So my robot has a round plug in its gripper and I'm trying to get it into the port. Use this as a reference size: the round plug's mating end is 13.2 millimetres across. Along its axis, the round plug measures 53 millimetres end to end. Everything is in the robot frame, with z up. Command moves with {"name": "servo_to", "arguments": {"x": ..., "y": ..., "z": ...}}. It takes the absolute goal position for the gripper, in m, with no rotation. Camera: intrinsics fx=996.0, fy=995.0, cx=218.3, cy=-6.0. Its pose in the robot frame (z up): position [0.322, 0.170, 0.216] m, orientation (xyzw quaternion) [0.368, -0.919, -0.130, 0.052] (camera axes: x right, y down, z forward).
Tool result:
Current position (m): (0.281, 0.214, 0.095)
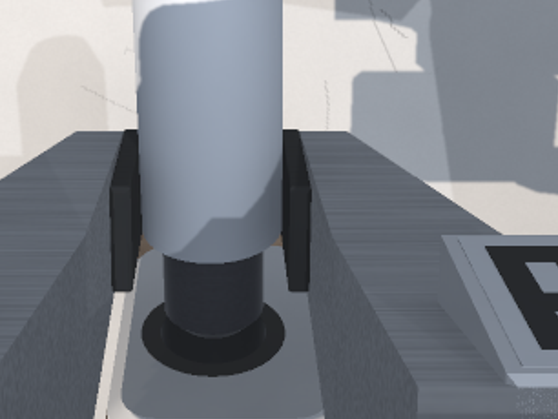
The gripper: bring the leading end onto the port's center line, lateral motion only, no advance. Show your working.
Now at (0.281, 0.214, 0.095)
Move by (0.000, 0.000, 0.003)
x: 0.281 + 0.000 = 0.281
y: 0.214 + 0.000 = 0.214
z: 0.095 + 0.003 = 0.098
Answer: {"name": "servo_to", "arguments": {"x": 0.281, "y": 0.214, "z": 0.098}}
